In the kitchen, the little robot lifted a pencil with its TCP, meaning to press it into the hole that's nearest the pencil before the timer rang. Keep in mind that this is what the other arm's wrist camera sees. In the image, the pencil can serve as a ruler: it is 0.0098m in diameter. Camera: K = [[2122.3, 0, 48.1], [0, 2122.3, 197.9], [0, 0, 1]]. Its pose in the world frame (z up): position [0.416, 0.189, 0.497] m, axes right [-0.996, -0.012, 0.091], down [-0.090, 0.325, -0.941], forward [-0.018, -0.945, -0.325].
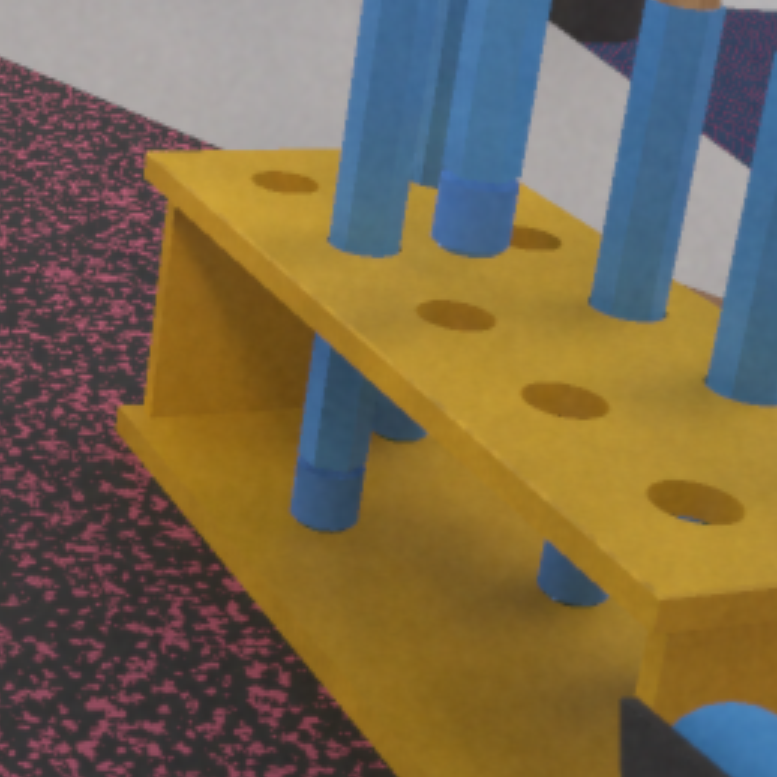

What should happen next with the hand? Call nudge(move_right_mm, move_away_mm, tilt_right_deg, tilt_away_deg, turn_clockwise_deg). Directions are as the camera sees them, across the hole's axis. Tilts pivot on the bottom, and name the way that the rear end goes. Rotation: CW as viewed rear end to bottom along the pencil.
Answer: nudge(-0.2, 0.0, 0, 0, 0)
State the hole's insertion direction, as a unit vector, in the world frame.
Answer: [0.00, 0.00, -1.00]
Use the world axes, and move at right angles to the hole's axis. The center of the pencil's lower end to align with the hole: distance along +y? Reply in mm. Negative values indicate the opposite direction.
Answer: 0
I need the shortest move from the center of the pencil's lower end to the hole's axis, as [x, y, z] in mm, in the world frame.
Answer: [0.2, 0.0, 0.0]
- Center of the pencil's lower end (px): (468,247)
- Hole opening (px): (456,315)
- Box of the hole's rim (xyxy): [415, 300, 496, 331]
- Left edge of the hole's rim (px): (415,308)
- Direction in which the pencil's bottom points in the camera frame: [-0.09, 0.94, 0.33]
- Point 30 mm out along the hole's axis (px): (493,89)
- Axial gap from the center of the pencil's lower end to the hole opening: 9 mm
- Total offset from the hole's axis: 0 mm
